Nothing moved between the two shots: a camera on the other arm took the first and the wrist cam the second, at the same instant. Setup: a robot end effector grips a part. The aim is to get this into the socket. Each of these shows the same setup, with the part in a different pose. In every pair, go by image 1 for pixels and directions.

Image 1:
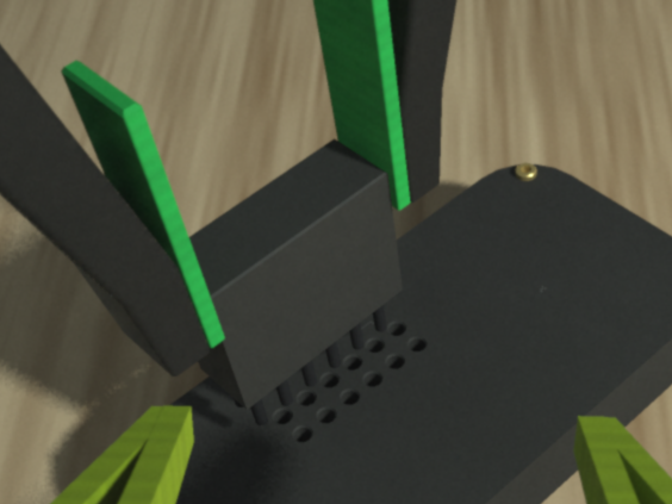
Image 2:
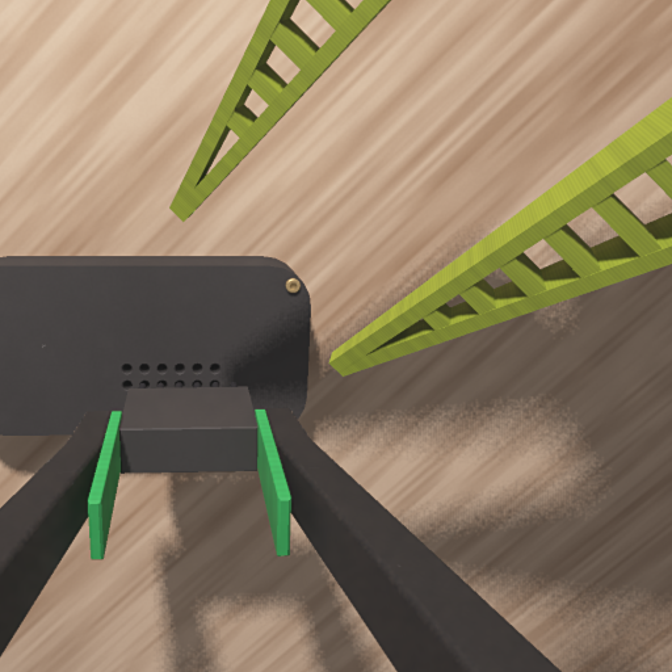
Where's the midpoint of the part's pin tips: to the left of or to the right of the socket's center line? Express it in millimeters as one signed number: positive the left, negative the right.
6
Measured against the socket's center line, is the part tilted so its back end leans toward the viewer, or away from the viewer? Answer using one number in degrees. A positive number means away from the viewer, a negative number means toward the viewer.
0
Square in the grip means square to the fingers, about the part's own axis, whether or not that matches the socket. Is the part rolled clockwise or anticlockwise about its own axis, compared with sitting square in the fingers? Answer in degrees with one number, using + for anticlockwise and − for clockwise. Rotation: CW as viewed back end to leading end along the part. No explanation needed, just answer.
0
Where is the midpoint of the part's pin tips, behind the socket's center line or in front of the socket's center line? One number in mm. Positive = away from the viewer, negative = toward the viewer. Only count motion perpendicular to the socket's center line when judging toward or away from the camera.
0
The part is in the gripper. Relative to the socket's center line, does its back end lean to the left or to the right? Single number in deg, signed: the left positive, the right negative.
0
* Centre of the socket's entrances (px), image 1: (351, 379)
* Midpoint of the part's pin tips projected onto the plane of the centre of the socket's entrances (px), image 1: (318, 388)

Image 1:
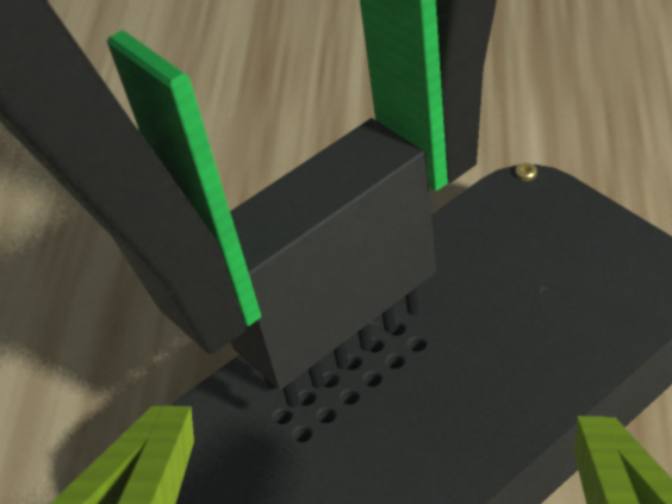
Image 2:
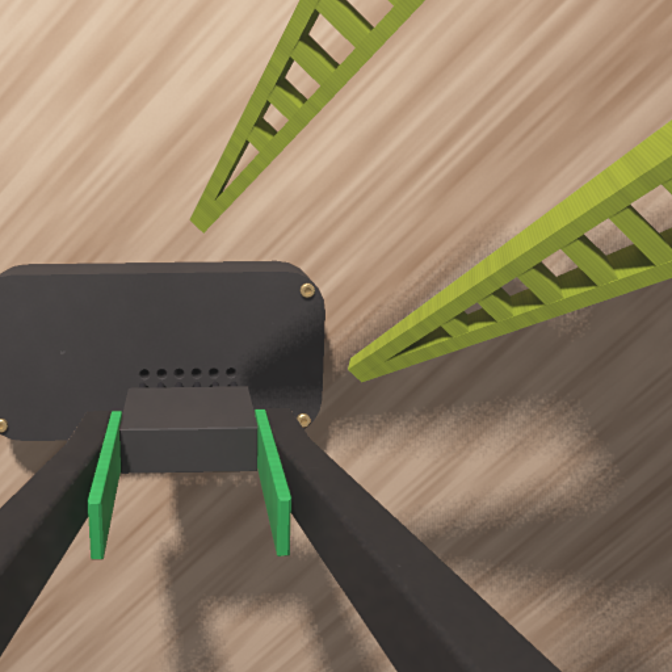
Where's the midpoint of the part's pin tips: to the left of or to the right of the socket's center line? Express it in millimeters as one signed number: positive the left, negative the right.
0
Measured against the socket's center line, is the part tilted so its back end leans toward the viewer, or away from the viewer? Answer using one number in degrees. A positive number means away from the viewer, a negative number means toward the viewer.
0
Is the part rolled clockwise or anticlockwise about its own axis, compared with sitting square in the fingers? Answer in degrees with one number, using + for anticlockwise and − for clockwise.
0
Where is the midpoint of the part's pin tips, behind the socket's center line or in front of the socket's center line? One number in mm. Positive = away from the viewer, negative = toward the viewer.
0
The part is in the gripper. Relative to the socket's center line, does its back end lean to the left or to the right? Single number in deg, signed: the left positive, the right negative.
0
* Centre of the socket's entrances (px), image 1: (351, 379)
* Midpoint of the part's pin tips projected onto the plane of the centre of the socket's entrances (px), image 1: (351, 379)

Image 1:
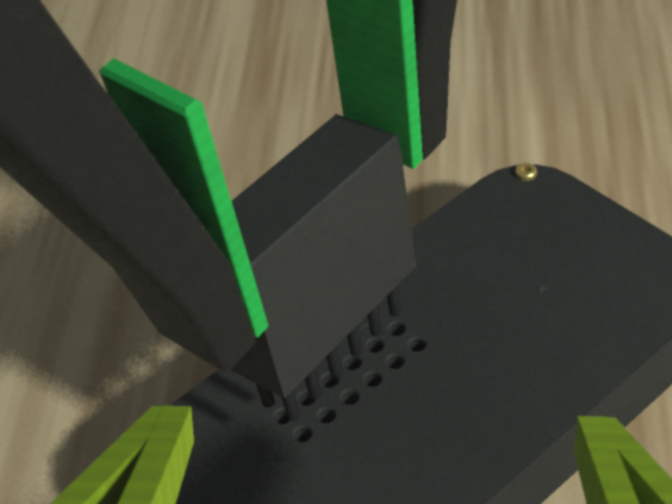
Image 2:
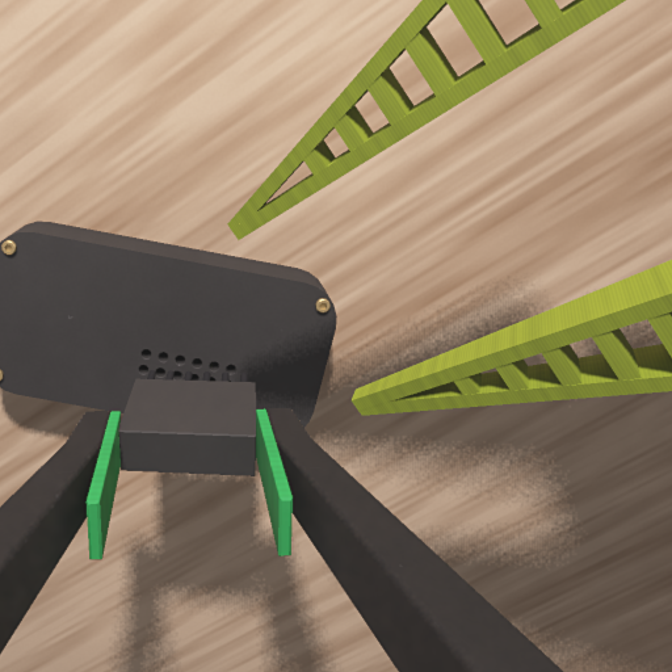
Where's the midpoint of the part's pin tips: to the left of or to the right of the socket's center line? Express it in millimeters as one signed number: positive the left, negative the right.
2
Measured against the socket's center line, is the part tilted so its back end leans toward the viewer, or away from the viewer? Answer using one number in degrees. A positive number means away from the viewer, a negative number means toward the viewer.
5
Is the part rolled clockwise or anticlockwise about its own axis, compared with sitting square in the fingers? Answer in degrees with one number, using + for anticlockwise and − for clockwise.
0
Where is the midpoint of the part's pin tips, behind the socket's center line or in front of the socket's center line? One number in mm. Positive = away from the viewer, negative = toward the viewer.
-3
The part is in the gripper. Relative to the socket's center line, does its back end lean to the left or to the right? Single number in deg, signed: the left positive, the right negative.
0
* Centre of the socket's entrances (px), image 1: (351, 379)
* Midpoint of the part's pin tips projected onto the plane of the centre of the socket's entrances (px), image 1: (343, 396)
